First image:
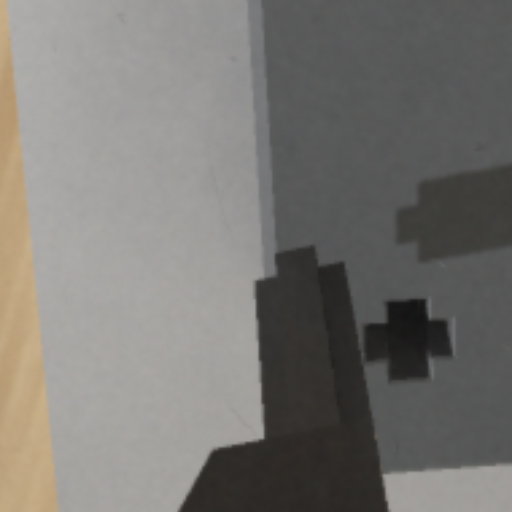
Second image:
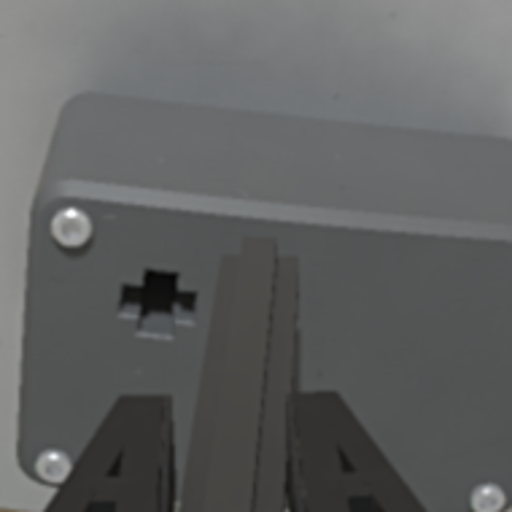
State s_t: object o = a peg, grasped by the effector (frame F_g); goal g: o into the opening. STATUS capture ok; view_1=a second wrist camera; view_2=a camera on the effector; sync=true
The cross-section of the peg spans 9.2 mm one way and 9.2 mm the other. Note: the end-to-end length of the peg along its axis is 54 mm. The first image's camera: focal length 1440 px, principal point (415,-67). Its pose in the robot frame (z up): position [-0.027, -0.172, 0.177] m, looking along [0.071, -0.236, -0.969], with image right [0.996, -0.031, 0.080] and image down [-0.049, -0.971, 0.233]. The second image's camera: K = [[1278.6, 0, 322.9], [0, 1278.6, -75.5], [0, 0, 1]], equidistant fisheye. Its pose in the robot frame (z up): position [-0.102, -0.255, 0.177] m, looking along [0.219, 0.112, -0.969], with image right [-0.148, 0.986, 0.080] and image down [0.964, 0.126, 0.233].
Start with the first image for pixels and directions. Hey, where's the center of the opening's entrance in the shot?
(409,341)
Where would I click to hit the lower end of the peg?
(302,286)
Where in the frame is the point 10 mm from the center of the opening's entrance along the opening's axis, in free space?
(416,390)
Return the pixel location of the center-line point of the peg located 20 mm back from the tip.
(317,409)
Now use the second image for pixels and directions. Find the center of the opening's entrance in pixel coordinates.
(157,304)
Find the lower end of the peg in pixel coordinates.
(260,268)
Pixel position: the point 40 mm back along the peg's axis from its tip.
(235,490)
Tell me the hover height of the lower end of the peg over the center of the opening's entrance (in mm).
7.9 mm
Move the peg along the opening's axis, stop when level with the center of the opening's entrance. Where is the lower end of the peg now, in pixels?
(258,238)
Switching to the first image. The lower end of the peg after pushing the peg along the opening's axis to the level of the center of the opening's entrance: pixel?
(302,251)
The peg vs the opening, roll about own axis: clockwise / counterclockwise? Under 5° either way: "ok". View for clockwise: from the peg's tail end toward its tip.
Counterclockwise
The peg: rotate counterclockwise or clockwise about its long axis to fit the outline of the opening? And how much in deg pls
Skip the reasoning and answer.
Clockwise, 8°
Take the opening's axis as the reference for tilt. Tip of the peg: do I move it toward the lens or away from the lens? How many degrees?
Away from the lens, 5°
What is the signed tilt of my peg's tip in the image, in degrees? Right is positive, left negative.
-3°
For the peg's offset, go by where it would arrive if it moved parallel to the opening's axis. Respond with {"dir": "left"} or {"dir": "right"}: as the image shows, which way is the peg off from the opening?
{"dir": "left"}
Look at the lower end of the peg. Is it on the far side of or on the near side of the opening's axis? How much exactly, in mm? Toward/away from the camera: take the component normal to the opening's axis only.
Near side, 11.8 mm
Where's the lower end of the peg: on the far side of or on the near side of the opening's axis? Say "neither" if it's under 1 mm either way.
Near side
